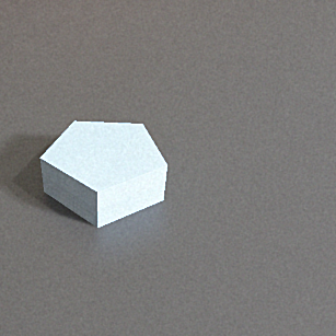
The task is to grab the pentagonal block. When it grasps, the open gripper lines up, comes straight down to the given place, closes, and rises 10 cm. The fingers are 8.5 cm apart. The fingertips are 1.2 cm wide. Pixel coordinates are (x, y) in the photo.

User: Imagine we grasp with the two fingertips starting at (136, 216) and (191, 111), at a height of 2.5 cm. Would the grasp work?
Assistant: No
